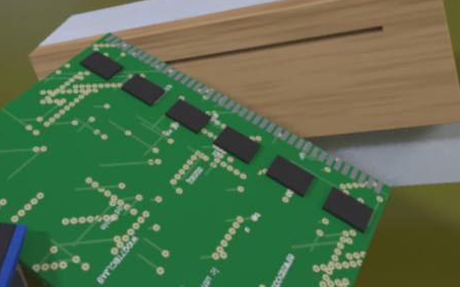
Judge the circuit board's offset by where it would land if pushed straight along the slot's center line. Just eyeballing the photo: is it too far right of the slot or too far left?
It's too far right.
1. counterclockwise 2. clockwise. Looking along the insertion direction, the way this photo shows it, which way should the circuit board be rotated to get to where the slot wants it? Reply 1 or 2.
1
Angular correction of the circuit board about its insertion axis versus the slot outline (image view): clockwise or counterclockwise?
counterclockwise
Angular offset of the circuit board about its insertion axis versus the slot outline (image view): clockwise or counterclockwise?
clockwise
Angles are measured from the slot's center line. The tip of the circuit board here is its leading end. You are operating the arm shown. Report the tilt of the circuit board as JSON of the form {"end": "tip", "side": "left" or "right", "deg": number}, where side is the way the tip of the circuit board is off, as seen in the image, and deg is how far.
{"end": "tip", "side": "right", "deg": 15}
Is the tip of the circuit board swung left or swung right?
It's swung right.
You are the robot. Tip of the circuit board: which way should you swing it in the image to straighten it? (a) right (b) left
b
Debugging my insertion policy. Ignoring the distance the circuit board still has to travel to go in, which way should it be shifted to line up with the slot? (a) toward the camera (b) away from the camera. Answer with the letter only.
b
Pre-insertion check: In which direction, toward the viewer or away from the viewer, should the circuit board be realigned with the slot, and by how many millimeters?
Away from the viewer, 2.4 mm
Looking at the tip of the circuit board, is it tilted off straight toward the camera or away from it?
Toward
